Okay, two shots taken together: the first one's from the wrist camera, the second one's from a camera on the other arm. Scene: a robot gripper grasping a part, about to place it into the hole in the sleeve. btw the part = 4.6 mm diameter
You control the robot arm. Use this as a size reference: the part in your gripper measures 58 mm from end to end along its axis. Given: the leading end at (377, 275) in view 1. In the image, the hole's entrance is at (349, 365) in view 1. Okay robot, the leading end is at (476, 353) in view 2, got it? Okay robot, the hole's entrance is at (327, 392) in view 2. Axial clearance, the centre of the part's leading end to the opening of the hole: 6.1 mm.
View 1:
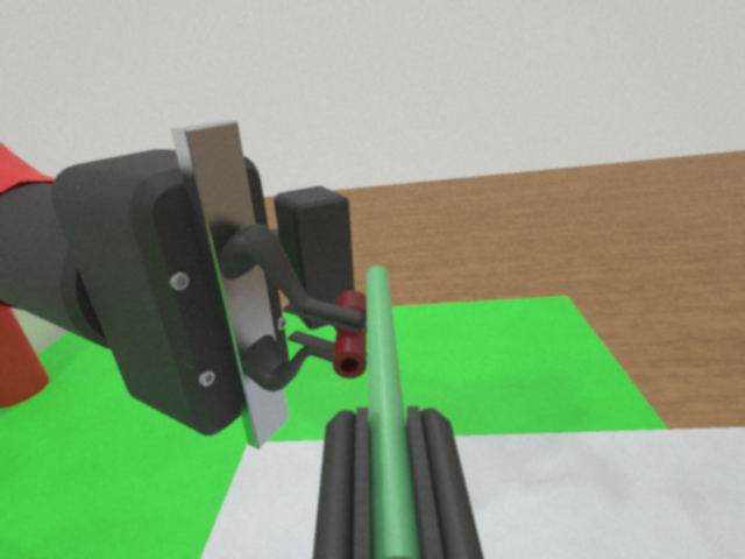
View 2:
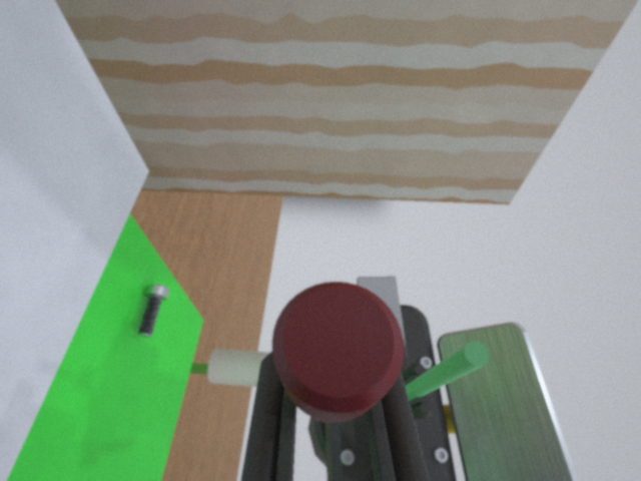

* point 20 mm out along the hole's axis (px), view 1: (346, 424)
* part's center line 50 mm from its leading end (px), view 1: (391, 492)
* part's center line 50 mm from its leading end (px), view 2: (409, 393)
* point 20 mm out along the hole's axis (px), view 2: (324, 407)
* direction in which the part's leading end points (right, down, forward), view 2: [0.02, -0.49, -0.87]
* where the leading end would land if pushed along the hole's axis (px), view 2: (490, 344)
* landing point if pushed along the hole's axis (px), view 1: (376, 263)
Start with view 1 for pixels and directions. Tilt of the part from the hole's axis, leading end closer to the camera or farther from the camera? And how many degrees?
closer, 1.3°
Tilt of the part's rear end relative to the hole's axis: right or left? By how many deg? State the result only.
right, 0.4°
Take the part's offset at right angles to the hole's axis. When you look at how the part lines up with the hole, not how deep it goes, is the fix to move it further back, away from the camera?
Yes
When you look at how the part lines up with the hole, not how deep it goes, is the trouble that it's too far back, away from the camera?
No
